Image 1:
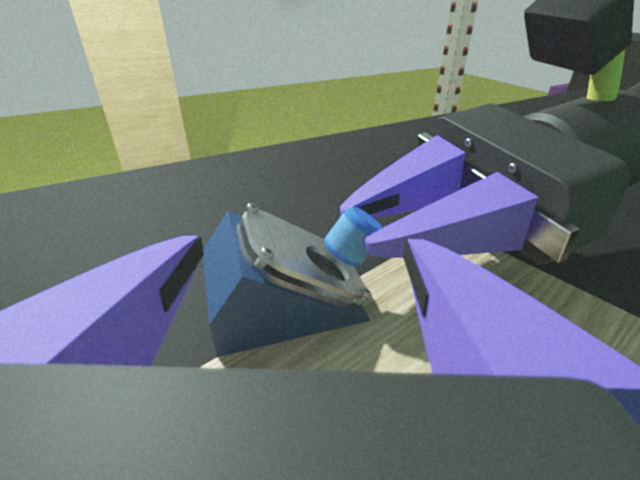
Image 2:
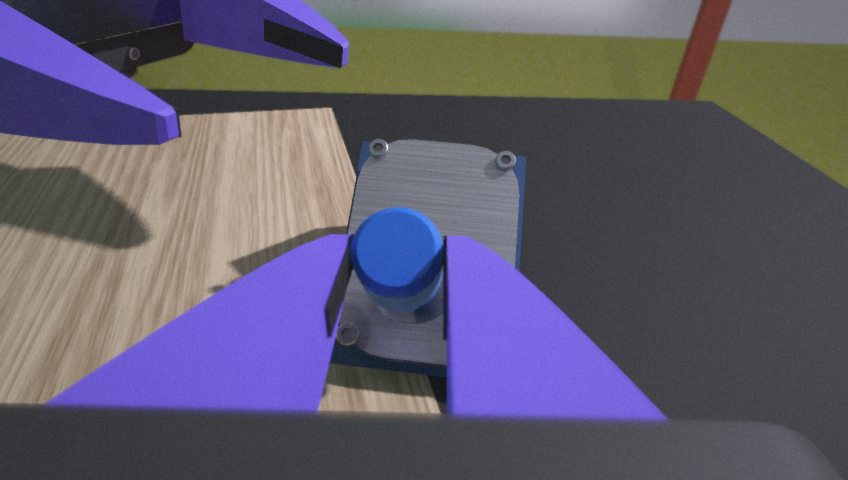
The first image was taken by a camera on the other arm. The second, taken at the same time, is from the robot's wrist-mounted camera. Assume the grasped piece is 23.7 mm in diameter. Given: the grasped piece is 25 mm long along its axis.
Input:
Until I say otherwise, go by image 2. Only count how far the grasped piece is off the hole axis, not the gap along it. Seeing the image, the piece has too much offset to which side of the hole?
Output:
The left

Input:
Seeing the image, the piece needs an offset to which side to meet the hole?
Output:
The right

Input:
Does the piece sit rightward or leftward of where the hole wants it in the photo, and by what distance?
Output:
Leftward, 2.9 mm

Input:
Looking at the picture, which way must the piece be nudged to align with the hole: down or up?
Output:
Up

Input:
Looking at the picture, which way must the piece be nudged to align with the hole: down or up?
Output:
Up

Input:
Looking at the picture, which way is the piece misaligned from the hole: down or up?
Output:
Down
